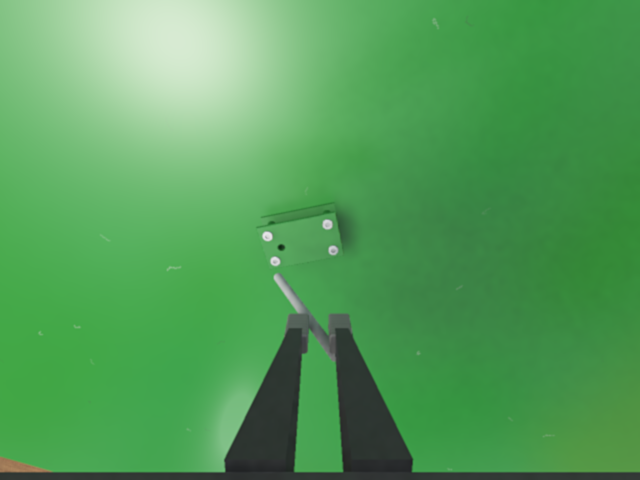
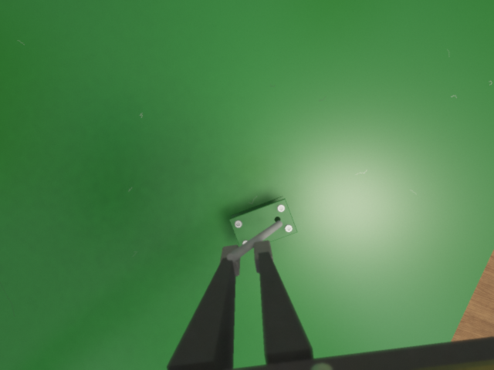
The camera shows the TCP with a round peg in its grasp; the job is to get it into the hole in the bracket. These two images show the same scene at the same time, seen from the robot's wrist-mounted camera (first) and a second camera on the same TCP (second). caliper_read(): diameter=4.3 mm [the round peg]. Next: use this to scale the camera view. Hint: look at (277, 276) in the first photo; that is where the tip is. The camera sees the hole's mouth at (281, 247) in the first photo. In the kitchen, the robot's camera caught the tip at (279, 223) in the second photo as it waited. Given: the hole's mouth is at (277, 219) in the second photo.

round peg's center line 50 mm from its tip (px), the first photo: (324, 339)
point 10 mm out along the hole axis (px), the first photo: (279, 255)
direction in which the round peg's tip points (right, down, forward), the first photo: [-0.45, -0.38, 0.81]
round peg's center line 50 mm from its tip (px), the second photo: (241, 250)
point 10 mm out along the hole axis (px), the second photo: (278, 222)
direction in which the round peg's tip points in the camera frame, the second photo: [0.47, -0.12, 0.87]
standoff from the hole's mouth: 27.1 mm
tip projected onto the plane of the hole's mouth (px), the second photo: (275, 215)
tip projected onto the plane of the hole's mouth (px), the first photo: (283, 252)
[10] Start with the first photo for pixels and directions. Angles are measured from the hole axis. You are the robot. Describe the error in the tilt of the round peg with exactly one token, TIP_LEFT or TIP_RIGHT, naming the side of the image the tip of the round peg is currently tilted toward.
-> TIP_LEFT
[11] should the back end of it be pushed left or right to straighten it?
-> left
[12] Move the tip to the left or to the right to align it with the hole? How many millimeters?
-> left, 1.6 mm
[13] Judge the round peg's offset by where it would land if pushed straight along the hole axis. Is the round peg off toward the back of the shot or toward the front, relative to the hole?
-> Toward the back
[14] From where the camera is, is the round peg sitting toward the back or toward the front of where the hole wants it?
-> back
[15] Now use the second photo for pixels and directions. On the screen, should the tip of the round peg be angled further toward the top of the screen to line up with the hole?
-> No
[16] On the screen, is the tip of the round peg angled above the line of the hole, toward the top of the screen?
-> Yes
